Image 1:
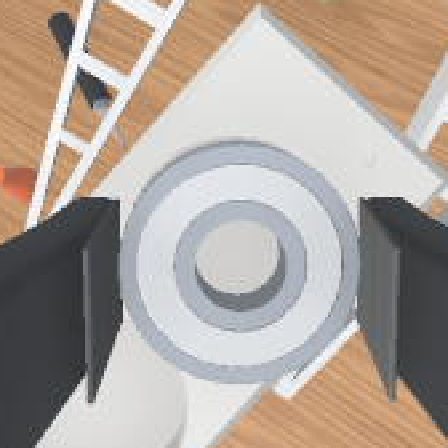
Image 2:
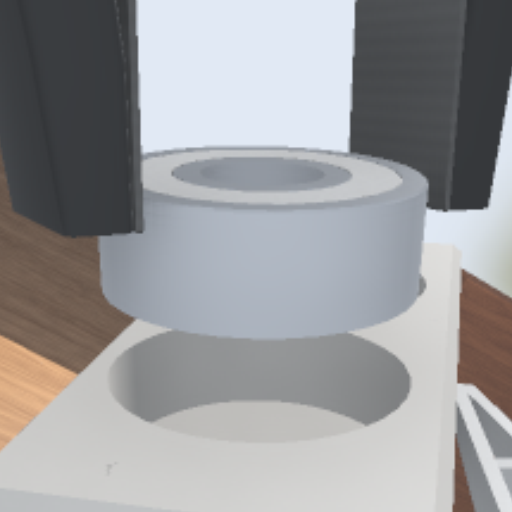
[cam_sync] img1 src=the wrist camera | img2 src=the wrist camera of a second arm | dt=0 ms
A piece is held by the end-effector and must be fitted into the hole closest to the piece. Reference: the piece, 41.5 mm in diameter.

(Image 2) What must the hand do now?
It's lined up and straight, so slide it straight in.
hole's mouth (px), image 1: [233, 241]
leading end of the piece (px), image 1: [236, 252]
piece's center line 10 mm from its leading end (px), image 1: [239, 261]
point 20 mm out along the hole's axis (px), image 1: [238, 258]
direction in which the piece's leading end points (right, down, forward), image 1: [-0.07, -0.10, 0.99]
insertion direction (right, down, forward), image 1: [-0.07, -0.10, 0.99]
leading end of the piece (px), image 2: [260, 282]
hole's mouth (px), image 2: [259, 371]
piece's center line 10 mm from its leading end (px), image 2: [261, 206]
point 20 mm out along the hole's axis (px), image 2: [262, 230]
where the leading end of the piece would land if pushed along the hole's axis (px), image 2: [259, 371]
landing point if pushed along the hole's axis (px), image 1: [233, 241]
